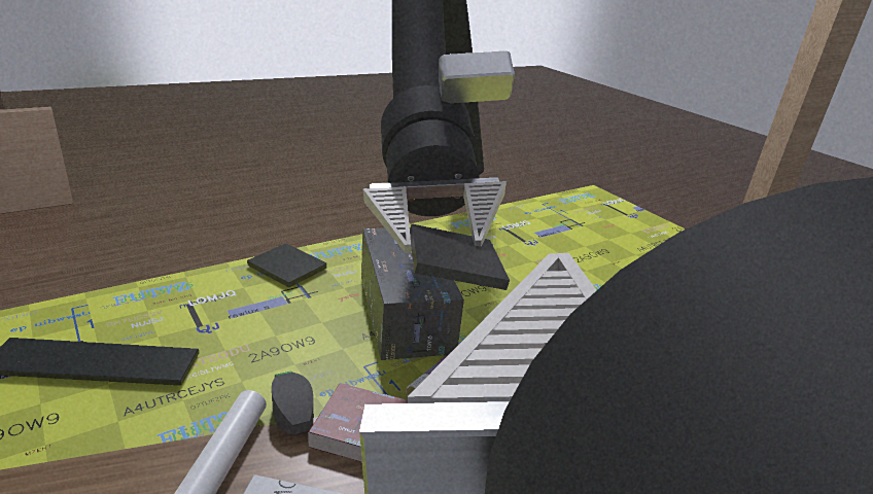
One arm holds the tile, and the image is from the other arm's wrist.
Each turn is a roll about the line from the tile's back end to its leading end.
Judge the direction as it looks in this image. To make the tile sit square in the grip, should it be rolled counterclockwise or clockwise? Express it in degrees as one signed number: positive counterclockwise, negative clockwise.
+16

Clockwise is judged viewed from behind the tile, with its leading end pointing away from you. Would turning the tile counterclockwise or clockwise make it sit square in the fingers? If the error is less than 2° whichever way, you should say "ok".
Clockwise

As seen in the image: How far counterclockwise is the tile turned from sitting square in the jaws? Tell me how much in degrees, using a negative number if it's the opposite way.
-16

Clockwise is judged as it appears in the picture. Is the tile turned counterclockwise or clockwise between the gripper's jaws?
Clockwise
